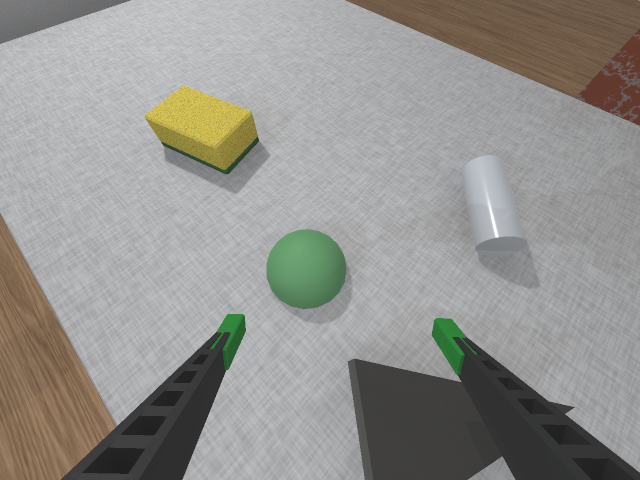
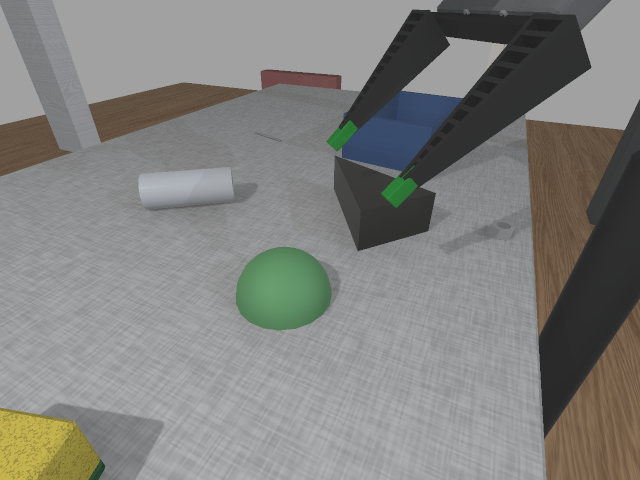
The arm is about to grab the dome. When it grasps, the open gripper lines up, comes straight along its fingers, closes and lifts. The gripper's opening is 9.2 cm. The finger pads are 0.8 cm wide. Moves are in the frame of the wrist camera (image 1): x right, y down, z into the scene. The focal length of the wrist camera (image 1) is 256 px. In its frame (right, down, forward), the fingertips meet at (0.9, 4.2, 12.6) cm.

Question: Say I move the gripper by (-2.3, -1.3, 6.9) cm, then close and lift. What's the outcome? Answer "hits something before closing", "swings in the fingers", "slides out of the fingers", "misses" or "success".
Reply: slides out of the fingers
